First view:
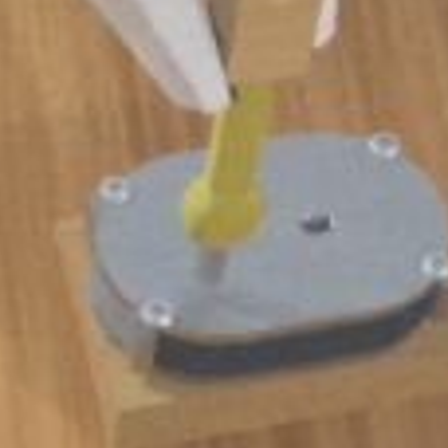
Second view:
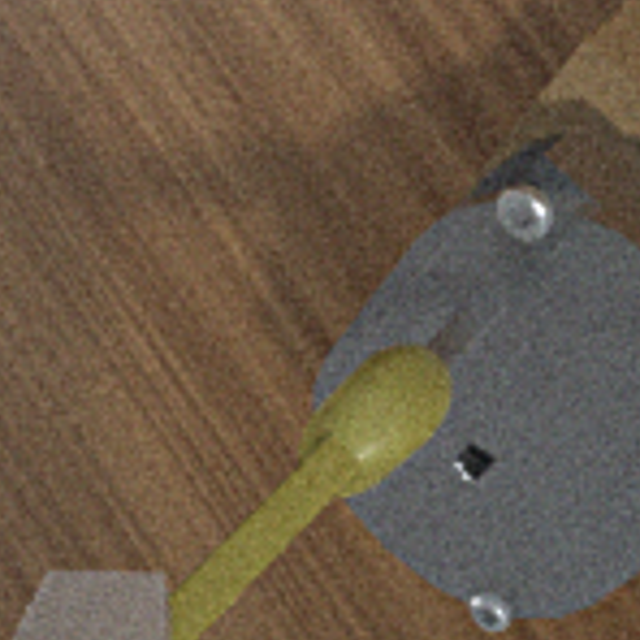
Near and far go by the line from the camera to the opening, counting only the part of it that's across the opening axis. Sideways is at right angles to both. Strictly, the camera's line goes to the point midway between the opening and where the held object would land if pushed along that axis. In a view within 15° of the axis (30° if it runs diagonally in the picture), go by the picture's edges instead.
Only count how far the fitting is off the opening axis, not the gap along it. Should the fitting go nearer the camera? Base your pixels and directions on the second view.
No

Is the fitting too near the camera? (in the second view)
Yes
